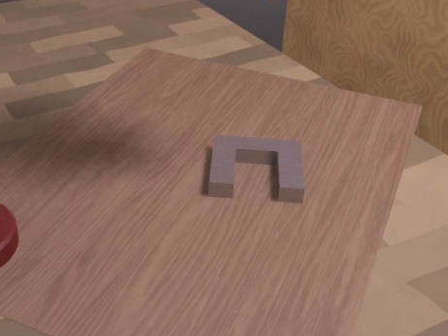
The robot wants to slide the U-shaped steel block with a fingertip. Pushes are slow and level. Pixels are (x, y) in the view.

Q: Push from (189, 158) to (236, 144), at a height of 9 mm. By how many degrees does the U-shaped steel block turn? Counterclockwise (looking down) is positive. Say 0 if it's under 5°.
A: -23
